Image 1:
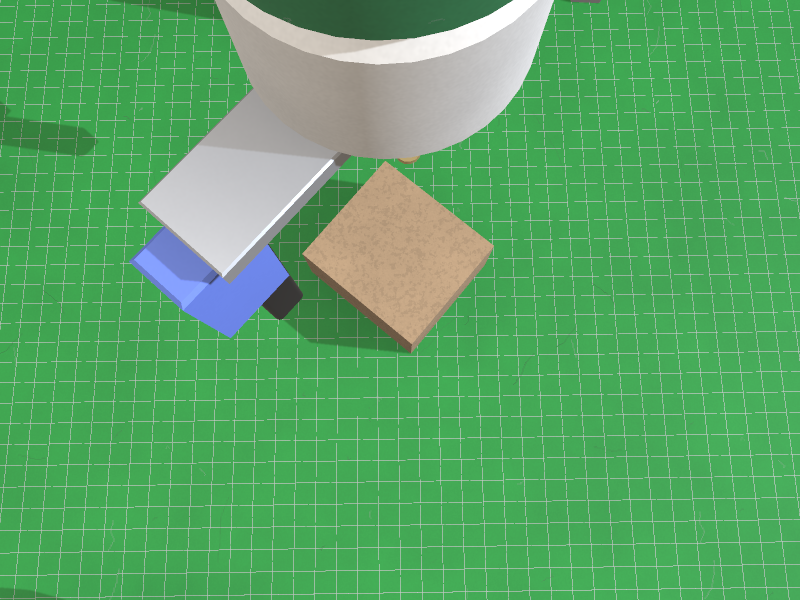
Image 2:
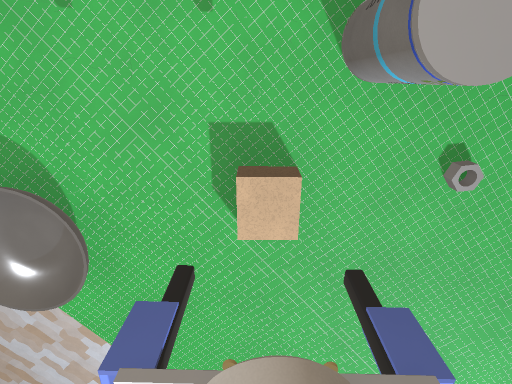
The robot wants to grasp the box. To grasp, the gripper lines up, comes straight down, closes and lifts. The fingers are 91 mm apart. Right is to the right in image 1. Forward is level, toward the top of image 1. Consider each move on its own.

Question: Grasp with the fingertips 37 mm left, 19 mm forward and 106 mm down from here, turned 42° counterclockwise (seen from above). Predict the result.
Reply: It slips out as the fingers close.

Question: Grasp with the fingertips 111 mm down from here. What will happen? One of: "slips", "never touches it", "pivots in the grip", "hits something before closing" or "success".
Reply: success

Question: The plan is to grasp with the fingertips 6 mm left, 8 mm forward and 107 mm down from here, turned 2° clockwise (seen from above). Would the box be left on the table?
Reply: No.

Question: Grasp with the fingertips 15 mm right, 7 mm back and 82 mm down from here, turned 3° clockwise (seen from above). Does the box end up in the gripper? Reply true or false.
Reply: false

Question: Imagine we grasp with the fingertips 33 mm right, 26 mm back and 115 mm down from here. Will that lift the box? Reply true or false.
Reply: false

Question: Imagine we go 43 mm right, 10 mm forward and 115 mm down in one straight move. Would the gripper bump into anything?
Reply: Yes.

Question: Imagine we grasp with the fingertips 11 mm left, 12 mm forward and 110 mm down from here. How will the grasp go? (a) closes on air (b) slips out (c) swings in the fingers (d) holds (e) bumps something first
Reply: d

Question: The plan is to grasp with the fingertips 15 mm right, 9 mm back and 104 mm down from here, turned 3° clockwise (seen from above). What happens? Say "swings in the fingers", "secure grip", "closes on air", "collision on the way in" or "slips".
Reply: secure grip

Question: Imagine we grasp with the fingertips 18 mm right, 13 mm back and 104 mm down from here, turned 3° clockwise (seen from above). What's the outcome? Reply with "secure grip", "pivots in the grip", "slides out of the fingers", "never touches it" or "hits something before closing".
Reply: secure grip

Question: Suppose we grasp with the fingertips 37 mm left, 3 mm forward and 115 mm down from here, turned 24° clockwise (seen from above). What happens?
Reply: A finger hits the box on the way in.

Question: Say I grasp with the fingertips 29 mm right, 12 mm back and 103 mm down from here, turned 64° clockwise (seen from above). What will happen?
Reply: A finger hits the box on the way in.
